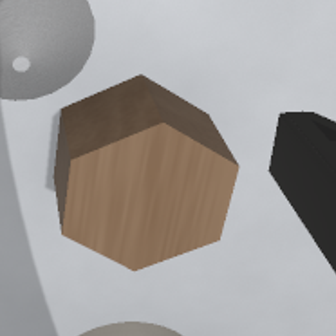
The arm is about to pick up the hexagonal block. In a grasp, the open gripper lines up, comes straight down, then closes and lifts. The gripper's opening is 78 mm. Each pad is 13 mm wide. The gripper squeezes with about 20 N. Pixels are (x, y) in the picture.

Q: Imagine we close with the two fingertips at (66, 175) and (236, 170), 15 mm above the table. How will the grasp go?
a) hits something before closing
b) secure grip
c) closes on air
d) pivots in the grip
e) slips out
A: a
